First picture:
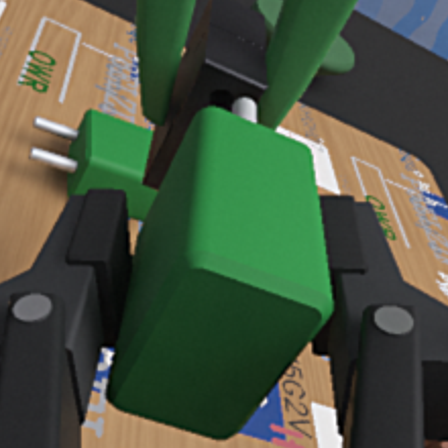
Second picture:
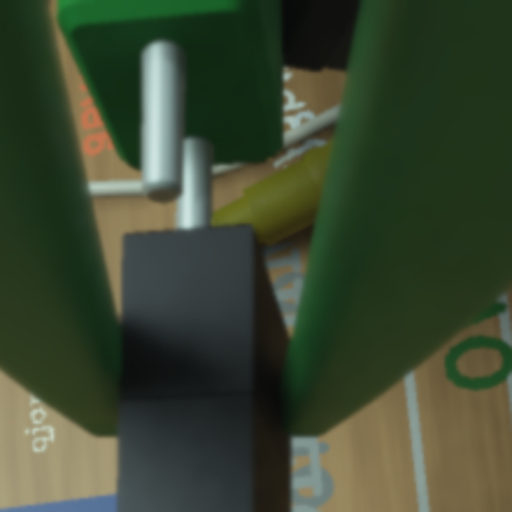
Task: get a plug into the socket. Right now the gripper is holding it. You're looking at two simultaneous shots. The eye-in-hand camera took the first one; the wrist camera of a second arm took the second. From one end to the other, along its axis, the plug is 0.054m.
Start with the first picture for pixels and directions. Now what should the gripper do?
Shift the plug 5 mm to the left and 2 mm further from the camera. Then slide it straight in.
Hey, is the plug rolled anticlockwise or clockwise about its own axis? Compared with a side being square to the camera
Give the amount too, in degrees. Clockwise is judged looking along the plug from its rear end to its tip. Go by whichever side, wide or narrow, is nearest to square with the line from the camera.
21.2 degrees clockwise
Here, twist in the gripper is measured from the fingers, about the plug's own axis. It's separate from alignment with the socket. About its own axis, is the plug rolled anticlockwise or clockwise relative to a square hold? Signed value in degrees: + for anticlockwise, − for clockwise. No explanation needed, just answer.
-23.6
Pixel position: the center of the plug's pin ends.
(223, 146)
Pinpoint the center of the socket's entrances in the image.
(200, 139)
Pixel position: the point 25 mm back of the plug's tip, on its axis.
(218, 226)
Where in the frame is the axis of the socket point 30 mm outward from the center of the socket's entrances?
(190, 232)
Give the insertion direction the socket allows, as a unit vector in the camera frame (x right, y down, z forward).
[0.05, -0.60, 0.80]
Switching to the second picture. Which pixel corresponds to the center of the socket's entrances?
(216, 289)
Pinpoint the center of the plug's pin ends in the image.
(179, 236)
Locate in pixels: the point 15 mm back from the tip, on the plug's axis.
(180, 111)
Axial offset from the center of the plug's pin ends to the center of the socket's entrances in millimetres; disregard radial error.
5 mm
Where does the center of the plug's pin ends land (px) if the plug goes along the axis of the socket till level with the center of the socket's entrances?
(178, 279)
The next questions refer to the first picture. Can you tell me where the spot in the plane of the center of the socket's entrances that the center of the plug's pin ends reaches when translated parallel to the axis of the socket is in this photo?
(224, 133)
